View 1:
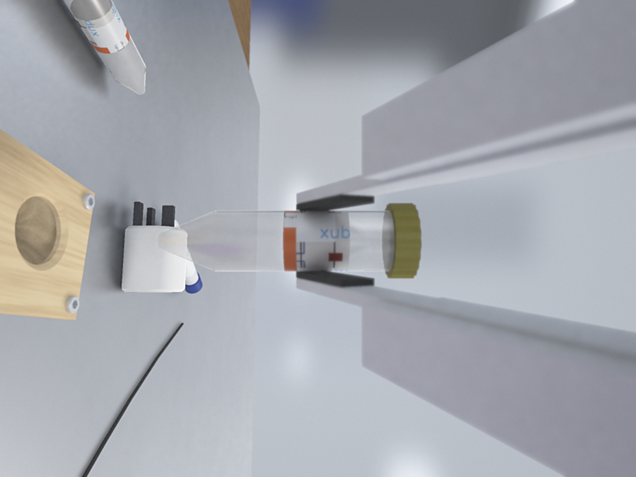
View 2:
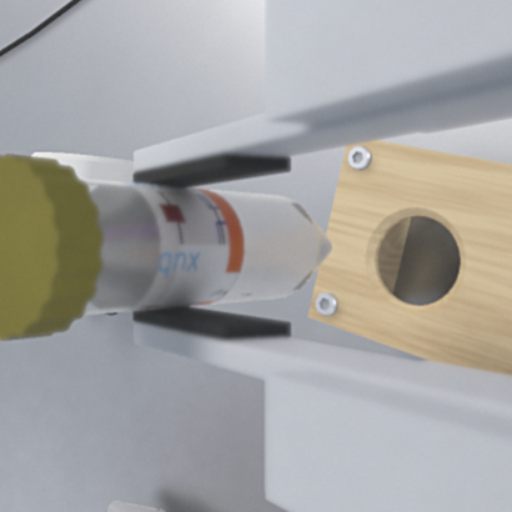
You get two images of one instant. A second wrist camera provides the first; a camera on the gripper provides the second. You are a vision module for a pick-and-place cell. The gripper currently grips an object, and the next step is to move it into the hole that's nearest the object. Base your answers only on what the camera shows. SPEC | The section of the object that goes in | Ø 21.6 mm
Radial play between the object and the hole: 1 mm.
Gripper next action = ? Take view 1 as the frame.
Move the object 3.3 mm up in the image and 4.5 mm closer to the camera. Then slide it straight in.
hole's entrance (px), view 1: (44, 230)
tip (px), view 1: (160, 240)
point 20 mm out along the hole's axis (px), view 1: (103, 231)
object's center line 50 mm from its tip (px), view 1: (301, 240)
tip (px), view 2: (321, 246)
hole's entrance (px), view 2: (413, 260)
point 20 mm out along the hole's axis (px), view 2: (377, 261)
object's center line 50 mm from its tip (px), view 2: (177, 247)
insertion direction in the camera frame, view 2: [0.66, 0.01, 0.75]
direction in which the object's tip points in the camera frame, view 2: [0.66, 0.00, 0.75]
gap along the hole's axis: 38.0 mm
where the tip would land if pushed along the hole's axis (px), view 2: (397, 248)
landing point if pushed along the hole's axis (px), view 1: (52, 239)

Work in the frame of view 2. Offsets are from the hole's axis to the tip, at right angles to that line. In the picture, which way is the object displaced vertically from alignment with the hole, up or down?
Up

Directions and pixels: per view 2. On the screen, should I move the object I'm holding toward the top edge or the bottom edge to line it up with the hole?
bottom
